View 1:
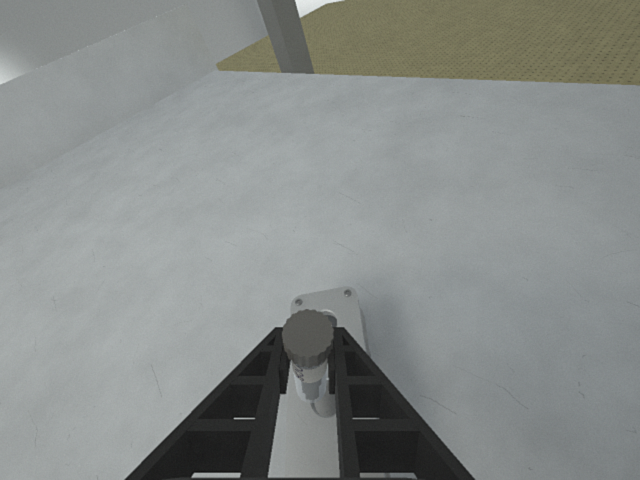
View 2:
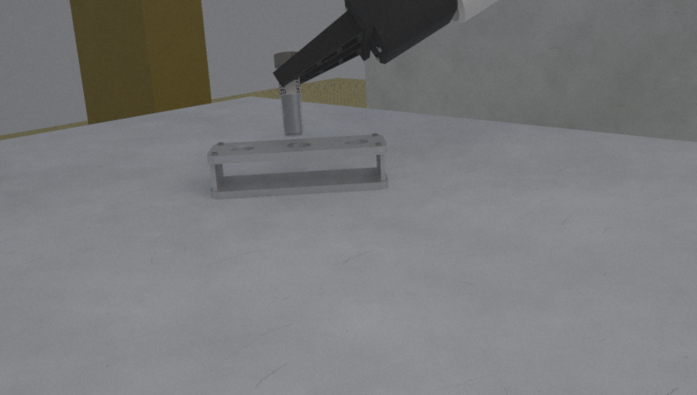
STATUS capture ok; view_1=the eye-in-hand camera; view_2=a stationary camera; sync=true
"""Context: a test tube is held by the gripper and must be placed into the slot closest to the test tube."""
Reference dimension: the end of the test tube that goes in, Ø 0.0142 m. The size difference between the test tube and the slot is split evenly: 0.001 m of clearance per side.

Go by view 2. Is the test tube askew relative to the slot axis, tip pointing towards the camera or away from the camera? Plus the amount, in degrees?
towards, 15.7°

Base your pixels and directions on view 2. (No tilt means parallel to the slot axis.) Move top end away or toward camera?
toward

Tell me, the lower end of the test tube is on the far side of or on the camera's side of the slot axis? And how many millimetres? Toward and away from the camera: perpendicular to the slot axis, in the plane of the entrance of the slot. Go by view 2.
camera's side, 6 mm

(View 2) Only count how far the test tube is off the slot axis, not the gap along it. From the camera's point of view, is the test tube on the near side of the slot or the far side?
The near side.

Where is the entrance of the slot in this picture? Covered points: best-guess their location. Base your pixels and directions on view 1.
[327, 397]

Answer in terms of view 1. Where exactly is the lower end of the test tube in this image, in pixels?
[311, 387]

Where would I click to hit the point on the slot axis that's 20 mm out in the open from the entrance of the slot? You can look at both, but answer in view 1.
[315, 384]

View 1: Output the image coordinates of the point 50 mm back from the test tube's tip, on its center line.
[308, 338]

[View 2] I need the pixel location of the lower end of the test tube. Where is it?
[293, 135]

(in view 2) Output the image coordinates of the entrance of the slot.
[299, 144]

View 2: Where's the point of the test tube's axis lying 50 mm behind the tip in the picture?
[287, 61]

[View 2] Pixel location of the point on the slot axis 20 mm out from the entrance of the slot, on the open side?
[297, 116]

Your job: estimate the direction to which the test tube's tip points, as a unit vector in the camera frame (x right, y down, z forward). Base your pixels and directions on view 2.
[0.09, 1.00, 0.01]

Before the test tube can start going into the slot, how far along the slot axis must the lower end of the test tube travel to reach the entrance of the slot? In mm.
8 mm

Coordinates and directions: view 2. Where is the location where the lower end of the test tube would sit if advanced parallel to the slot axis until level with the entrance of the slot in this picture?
[294, 146]

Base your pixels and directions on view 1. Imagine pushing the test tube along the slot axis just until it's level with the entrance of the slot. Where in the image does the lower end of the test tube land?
[315, 391]
